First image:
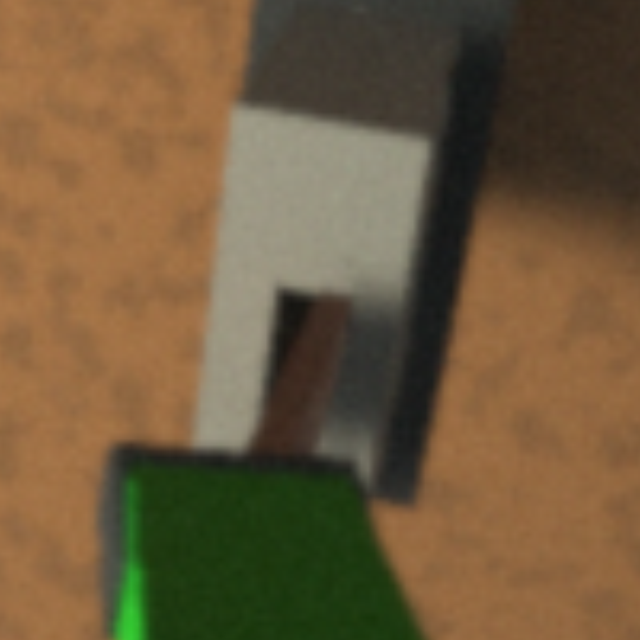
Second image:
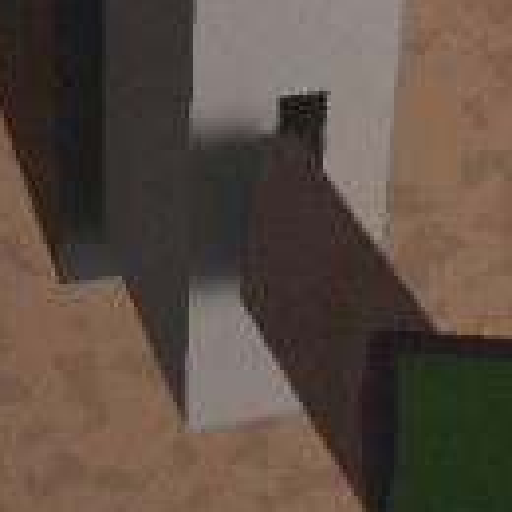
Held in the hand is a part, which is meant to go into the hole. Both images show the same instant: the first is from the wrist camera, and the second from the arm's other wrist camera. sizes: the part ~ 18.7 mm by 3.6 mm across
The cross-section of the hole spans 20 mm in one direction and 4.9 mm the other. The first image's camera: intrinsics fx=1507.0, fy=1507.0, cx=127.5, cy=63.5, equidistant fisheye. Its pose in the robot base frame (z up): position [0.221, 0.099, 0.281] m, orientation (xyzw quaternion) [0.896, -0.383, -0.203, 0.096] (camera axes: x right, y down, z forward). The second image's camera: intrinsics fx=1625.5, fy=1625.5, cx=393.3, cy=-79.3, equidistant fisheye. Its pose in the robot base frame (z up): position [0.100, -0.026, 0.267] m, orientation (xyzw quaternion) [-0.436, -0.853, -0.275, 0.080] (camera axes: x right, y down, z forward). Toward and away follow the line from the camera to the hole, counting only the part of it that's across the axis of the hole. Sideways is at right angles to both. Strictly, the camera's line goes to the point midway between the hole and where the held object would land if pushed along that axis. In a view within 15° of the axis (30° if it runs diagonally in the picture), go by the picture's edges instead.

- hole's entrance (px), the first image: (287, 370)
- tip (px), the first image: (320, 368)
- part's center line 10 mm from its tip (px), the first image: (299, 417)
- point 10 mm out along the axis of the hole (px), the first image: (267, 420)
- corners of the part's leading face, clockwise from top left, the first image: (321, 287), (355, 297), (319, 444), (287, 435)
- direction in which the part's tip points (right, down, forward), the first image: [0.32, -0.32, 0.89]
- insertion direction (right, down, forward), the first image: [0.29, -0.33, 0.90]
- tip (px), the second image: (266, 216)
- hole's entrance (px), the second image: (297, 184)
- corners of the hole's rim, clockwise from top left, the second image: (278, 96), (328, 90), (316, 264), (269, 272)
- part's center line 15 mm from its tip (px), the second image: (325, 310)
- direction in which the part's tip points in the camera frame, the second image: [-0.41, -0.40, 0.82]
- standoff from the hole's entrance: 1.5 mm
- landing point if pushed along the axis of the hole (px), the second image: (261, 207)
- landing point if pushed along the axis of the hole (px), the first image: (323, 361)

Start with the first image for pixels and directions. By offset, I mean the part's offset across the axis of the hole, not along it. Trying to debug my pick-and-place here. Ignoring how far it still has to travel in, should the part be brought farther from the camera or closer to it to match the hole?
Farther

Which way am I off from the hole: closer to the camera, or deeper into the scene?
Closer to the camera.

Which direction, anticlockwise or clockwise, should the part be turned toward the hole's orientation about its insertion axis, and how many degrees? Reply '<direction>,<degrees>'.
anticlockwise,4

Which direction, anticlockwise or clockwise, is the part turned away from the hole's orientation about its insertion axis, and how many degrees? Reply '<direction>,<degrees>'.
clockwise,4

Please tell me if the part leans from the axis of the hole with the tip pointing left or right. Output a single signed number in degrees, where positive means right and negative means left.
2
